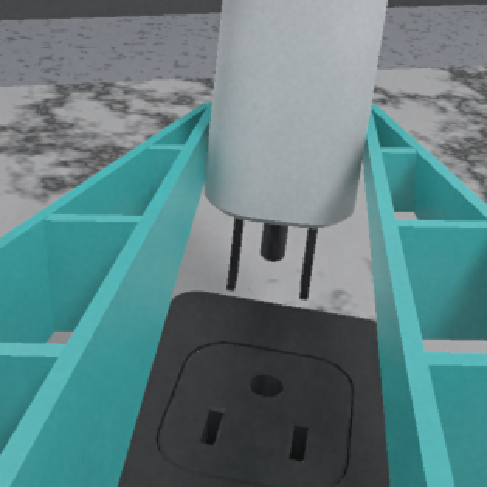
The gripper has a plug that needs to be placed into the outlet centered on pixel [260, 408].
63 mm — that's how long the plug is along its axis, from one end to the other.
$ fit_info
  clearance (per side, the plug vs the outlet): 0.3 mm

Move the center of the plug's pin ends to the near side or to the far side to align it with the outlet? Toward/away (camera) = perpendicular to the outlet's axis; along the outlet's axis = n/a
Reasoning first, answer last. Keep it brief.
Bottom at [270, 272], outlet at [260, 408]
Gap along the axis ≈ 4.8 mm
Pushed straight in, it lands at [267, 295]
Its miss has a component of 112.3 px to the far side
Scale that way ≈ 3.69 px/mm
Offset = 112.3 / 3.69 = 30.4 mm
Answer: near side

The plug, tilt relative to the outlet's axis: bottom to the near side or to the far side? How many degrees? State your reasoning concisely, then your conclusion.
If it were straight, the plug would be seen about 59° from end-on
It's seen about 60° from end-on
Its top leans 60 - 59 = 1° to the far side, so its bottom points to the near side
Answer: 1° to the near side

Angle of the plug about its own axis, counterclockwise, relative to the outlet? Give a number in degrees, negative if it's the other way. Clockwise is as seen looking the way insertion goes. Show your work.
Across its bottom, its midline runs from [231, 267] to [308, 277]
Matched to the outlet, that would run from [231, 266] to [308, 279]
So it's rolled about 4° counterclockwise
Answer: 4

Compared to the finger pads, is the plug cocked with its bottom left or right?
left

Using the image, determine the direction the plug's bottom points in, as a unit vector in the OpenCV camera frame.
[-0.12, 0.95, 0.28]

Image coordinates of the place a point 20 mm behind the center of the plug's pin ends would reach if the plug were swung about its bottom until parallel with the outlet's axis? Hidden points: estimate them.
[282, 172]

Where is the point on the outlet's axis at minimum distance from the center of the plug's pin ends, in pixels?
[264, 382]
